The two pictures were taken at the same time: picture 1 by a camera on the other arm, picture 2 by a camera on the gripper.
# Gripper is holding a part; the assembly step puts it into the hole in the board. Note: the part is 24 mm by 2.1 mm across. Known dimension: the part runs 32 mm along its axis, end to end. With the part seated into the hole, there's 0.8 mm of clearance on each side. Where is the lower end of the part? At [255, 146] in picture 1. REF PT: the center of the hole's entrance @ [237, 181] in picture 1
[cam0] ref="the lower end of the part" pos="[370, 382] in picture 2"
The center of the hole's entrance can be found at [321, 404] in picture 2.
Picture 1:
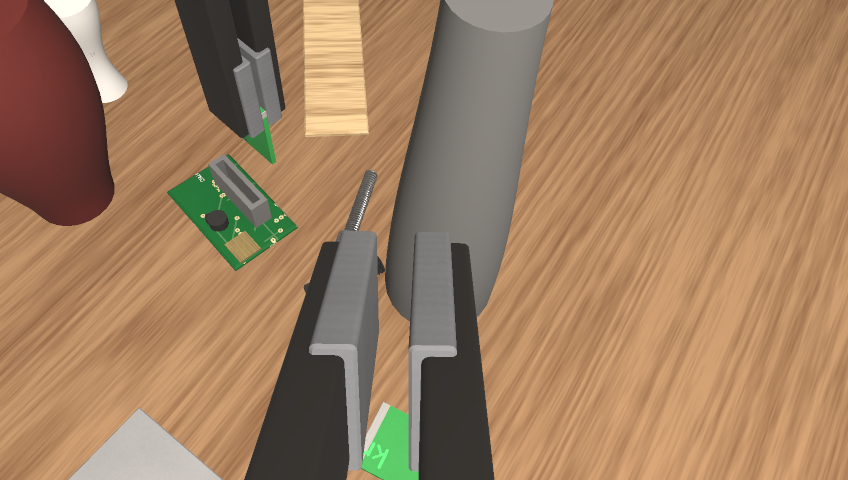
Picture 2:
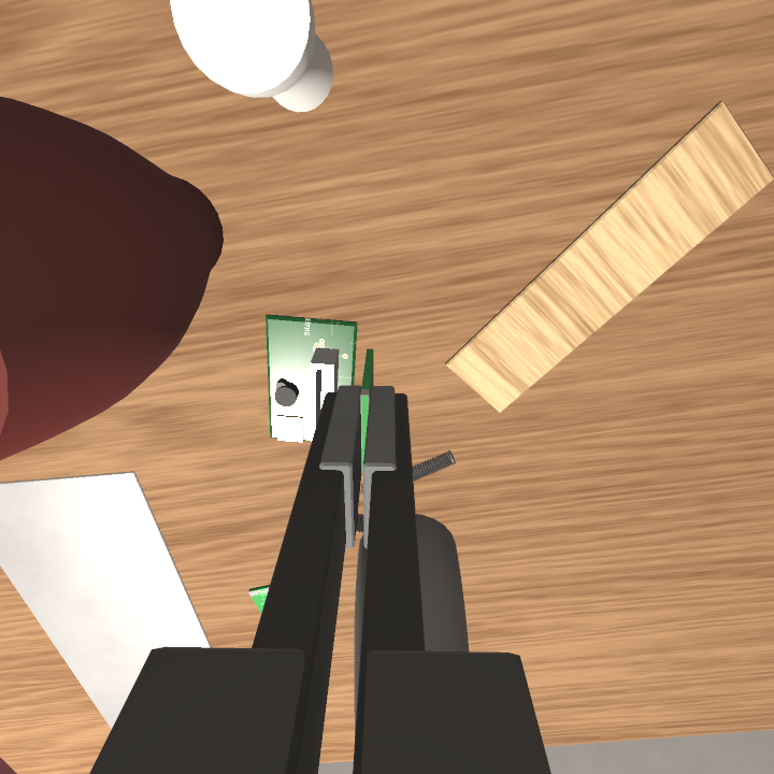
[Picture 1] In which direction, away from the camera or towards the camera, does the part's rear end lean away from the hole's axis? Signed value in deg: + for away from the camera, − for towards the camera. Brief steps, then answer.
Leading end at [255, 146]
10 mm back along its center line: [251, 131]
If it were straight, that would be at [251, 131]
The difference has a component of 0.0 px away from the camera
At about 1.92 px/mm, that's 0.0 / 1.92 = 0.0 mm
Its rear end leans asin(0.0 / 10) = 0° that way
So: 0

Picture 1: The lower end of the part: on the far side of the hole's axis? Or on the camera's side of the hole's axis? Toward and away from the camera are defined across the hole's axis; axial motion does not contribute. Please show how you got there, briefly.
Picture 1: leading end at [255, 146], hole at [237, 181]
Picture 2: leading end at [370, 382], hole at [321, 404]
Let g be the gap along the axis, d the offset away from picture 1's camera, and s the offset to the right in picture 1
s ≈ 10.7 mm
In picture 1 it looks 12.0 mm out along the axis: 0.59 g + 0.81 d - 0.03 s = 12.0
In picture 2 it looks -11.2 mm out along the axis: 0.5 g - 0.85 d + 0.15 s = -11.2
Solving: g = 0.1 mm, d = 15.1 mm
So: Far side

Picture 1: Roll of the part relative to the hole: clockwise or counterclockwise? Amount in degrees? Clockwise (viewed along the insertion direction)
4° counterclockwise
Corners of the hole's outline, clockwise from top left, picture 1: [215, 164], [222, 159], [260, 199], [252, 204]
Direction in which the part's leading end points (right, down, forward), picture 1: [-0.07, 0.50, 0.86]
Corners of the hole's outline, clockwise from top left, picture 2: [316, 369], [328, 370], [326, 437], [315, 436]
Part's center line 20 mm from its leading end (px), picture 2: [367, 413]
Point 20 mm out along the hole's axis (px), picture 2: [311, 436]
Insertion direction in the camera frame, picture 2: [0.01, -0.44, 0.90]
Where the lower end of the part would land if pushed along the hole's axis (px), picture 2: [370, 382]
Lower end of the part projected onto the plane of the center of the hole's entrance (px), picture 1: [255, 147]

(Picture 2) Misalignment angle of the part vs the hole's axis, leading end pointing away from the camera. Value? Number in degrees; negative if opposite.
0
